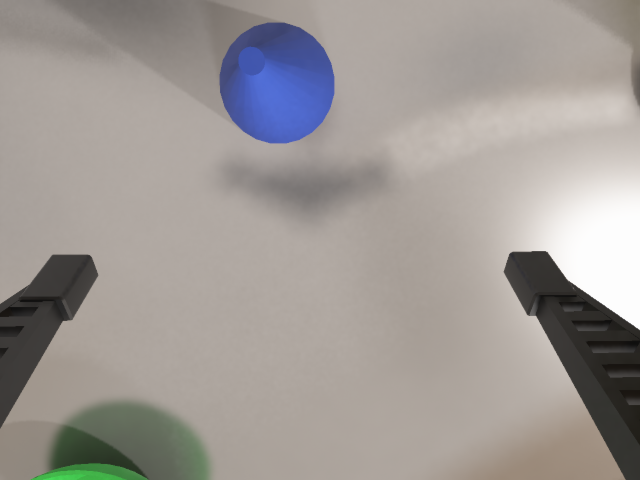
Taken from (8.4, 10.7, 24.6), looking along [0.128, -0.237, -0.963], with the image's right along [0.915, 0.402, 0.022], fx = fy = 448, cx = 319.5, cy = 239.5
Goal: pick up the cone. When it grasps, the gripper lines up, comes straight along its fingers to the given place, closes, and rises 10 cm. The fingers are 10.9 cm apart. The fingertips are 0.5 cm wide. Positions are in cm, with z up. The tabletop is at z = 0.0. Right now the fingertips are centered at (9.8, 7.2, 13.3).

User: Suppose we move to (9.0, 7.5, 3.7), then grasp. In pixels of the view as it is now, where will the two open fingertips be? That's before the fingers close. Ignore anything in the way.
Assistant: (177, 186) and (410, 185)

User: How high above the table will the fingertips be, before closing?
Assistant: 3.7 cm

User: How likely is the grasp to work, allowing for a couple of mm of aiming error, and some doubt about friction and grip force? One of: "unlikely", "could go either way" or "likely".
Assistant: unlikely
